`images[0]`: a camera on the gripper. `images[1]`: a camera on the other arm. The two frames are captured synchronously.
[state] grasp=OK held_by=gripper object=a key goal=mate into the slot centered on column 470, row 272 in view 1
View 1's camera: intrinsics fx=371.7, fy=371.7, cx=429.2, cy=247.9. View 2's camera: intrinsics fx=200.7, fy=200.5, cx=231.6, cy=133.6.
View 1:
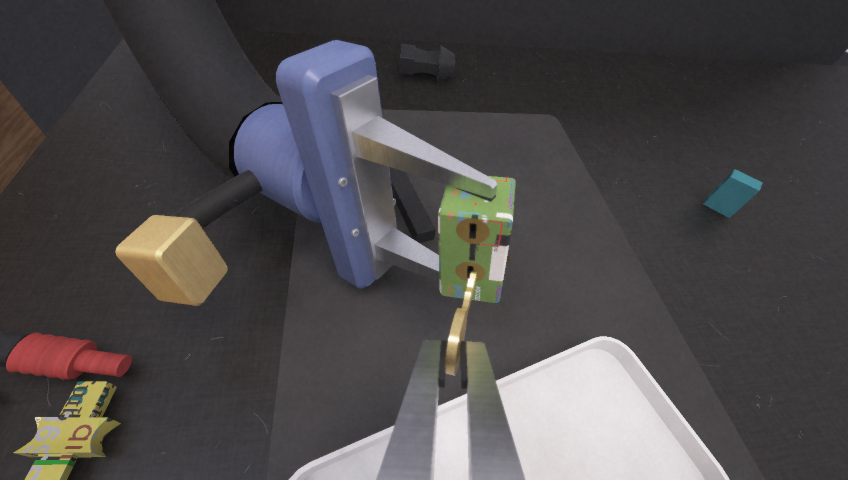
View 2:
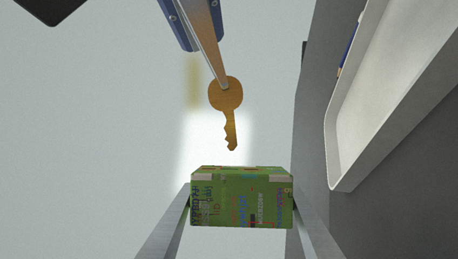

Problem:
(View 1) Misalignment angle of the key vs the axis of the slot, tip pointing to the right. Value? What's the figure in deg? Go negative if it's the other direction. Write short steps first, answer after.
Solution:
Tip at [474, 274]
30 mm back along its center line: [459, 330]
If it were straight, that would be at [463, 337]
The difference has a component of 5.5 px to the left
At about 2.85 px/mm, that's 5.5 / 2.85 = 1.9 mm
Its back end leans asin(1.9 / 30) = 4° that way, so its tip points to the right
So: 4
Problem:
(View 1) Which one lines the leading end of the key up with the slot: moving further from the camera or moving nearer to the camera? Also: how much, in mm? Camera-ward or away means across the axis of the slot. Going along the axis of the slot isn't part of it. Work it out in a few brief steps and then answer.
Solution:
View 1: tip at [474, 274], slot at [470, 272]
View 2: tip at [231, 150], slot at [251, 169]
Let g be the gap along the axis, d the offset away from view 1's camera, and s the offset to the right in view 1
s ≈ 1.8 mm
In view 1 it looks 0.5 mm out along the axis: 0.76 g + 0.65 d = 0.5
In view 2 it looks -11.8 mm across the axis (right is positive): 1.0 d + 0.01 s = -11.8
Solving: g = 10.8 mm, d = -11.8 mm
So: 11.8 mm further
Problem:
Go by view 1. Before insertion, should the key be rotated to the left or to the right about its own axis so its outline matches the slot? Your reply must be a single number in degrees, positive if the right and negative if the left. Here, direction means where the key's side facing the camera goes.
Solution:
0
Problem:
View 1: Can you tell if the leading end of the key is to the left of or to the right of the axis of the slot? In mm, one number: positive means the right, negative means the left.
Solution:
1.8
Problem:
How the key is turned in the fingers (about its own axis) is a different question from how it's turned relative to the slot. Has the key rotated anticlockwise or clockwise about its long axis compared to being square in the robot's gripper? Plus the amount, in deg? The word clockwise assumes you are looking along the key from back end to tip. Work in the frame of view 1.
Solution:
1° clockwise
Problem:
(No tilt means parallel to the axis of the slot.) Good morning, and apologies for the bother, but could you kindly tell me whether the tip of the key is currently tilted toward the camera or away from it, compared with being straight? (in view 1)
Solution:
Away
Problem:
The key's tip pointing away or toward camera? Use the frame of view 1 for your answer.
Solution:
away
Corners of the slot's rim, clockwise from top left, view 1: [467, 265], [473, 266], [472, 278], [466, 277]
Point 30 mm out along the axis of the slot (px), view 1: [460, 328]
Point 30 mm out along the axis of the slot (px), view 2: [251, 119]
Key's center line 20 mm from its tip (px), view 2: [228, 118]
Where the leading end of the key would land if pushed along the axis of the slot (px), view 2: [231, 168]
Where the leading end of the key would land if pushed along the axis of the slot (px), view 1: [477, 255]
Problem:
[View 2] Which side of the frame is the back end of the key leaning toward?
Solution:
Left
